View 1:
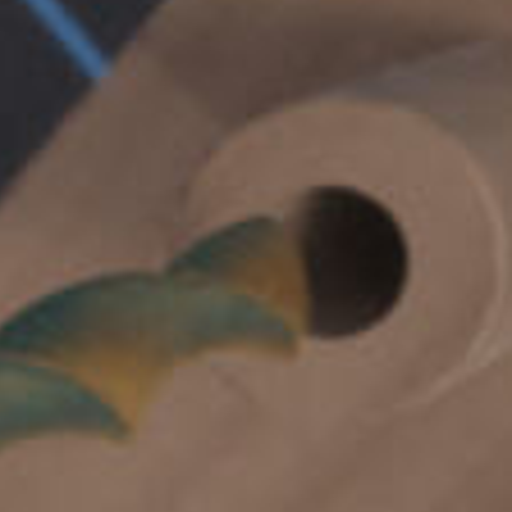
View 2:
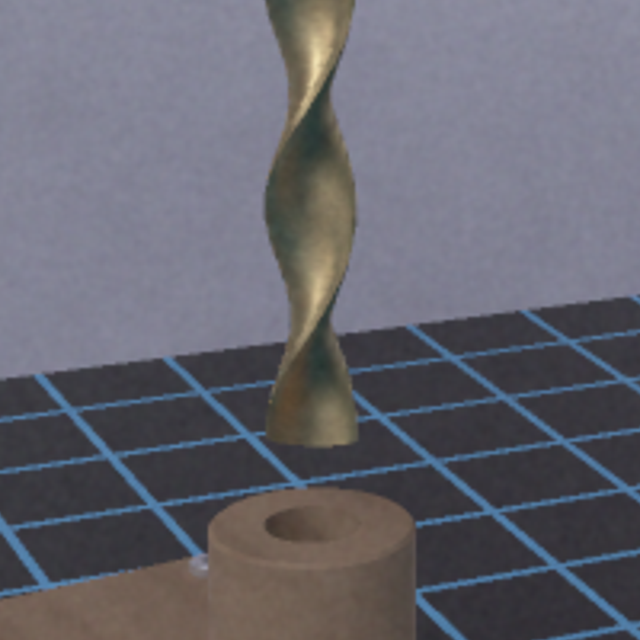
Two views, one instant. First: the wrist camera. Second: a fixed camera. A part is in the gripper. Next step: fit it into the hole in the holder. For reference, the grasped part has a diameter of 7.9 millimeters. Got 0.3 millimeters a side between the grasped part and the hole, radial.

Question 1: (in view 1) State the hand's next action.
It's lined up and straight, so slide it straight in.
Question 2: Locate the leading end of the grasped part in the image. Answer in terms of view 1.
[272, 288]
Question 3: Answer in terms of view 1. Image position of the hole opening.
[328, 262]
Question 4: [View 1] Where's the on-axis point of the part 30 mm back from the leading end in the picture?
[5, 406]
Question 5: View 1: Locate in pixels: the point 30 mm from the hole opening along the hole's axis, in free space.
[86, 370]
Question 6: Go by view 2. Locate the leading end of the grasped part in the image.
[311, 438]
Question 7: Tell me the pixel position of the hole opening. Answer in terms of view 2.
[312, 524]
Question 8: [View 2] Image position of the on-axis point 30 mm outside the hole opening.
[310, 192]
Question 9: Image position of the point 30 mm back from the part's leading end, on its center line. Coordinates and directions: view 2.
[309, 101]
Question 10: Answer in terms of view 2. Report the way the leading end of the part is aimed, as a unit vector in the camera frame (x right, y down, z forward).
[-0.03, 0.97, 0.25]
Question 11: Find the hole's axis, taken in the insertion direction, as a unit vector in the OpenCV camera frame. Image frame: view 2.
[-0.03, 0.97, 0.25]
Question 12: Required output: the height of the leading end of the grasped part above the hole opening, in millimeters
7.9 mm
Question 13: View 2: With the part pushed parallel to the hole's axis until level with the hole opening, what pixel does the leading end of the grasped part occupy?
[311, 524]
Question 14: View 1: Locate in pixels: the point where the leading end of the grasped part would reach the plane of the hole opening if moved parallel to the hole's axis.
[328, 263]
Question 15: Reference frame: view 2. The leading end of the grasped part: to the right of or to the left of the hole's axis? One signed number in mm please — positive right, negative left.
0.0
